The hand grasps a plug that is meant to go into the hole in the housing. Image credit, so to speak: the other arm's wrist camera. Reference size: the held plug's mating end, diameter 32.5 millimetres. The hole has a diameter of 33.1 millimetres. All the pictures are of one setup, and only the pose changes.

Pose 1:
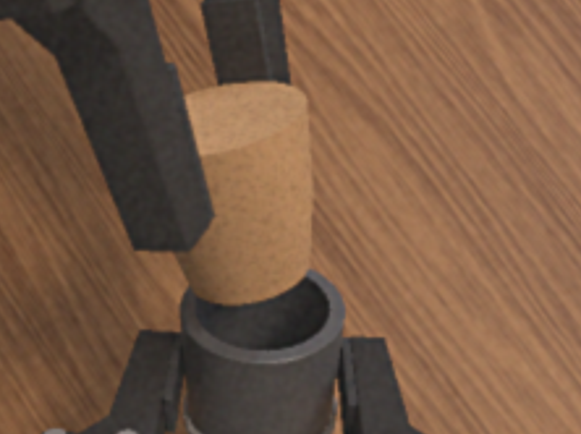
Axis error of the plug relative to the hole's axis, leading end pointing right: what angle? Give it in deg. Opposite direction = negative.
11.0

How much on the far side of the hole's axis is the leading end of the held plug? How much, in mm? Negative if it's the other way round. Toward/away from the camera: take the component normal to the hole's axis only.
-6

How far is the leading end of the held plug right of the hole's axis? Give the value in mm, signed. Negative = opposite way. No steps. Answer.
-3

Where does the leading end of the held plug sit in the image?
(248, 268)

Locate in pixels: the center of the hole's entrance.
(262, 305)

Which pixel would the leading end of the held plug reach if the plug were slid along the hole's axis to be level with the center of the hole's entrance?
(248, 322)

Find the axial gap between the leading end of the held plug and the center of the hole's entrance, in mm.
15 mm

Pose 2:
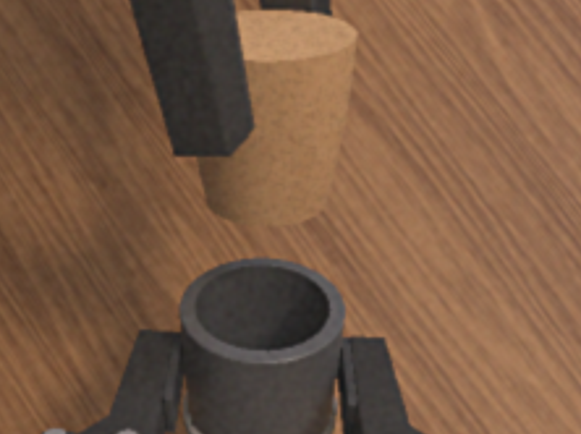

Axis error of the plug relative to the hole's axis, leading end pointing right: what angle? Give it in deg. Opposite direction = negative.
1.3

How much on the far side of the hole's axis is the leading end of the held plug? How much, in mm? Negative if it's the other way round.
7

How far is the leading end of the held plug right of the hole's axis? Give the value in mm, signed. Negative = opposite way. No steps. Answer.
0

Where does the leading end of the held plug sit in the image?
(266, 197)

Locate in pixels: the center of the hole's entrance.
(262, 305)

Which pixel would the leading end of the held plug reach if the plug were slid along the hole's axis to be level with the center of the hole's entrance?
(264, 287)

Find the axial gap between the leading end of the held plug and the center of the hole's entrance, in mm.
25 mm

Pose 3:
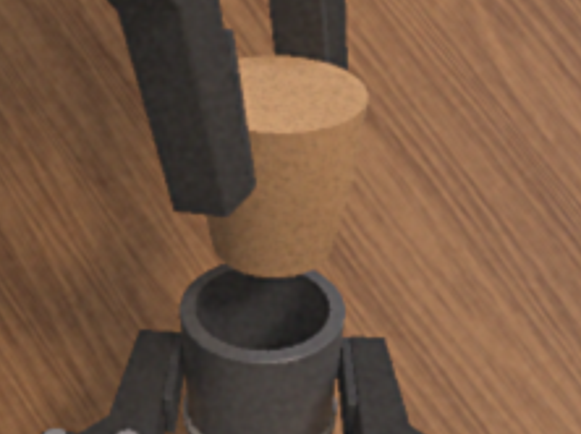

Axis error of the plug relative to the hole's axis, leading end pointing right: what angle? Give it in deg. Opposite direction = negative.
0.0

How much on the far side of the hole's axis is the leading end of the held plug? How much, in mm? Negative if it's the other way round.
1

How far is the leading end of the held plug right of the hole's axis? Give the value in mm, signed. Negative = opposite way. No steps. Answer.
2

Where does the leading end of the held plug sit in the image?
(272, 241)

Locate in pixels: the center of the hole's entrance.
(262, 305)

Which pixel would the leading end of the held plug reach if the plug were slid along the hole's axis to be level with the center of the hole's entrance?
(270, 302)

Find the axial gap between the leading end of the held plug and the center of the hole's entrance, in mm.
17 mm
